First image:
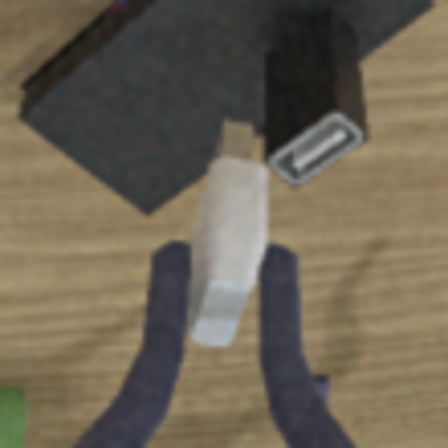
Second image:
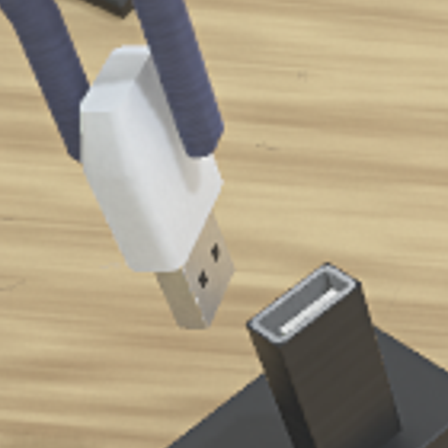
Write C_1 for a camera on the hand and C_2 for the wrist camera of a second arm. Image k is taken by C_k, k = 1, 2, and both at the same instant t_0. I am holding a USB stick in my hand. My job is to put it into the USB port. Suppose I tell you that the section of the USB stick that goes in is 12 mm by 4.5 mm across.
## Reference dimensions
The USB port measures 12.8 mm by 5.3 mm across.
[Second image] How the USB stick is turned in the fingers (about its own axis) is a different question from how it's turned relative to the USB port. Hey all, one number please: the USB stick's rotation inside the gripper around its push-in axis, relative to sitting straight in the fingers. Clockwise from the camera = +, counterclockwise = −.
12°
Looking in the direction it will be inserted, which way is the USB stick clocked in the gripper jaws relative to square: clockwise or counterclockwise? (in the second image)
Clockwise
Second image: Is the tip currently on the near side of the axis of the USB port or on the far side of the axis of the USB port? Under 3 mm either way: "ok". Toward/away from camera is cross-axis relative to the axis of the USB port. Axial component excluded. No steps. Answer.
far side
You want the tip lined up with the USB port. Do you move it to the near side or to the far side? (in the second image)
near side
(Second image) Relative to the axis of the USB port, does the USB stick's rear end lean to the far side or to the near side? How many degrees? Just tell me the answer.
0°
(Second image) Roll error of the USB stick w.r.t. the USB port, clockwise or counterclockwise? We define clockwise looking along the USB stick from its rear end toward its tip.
counterclockwise
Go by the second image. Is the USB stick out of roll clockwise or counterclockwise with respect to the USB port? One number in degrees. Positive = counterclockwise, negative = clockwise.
+33
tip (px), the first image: [230, 152]
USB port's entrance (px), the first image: [315, 150]
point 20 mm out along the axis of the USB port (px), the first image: [319, 243]
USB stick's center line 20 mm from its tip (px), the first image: [224, 246]
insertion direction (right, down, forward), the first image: [0.11, -0.55, 0.82]
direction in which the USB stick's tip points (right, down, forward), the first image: [0.12, -0.55, 0.83]
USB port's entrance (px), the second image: [303, 303]
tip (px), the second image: [207, 299]
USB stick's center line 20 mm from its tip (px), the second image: [154, 171]
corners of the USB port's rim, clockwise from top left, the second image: [256, 322], [325, 269], [350, 284], [280, 338]
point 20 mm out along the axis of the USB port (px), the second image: [260, 176]
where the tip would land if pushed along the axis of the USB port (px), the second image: [212, 310]
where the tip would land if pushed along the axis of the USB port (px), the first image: [230, 144]
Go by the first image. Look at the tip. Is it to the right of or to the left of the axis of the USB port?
left
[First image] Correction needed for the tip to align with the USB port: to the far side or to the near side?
far side
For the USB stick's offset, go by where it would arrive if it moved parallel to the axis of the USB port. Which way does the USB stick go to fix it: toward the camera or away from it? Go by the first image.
Away from the camera, 1.3 mm.
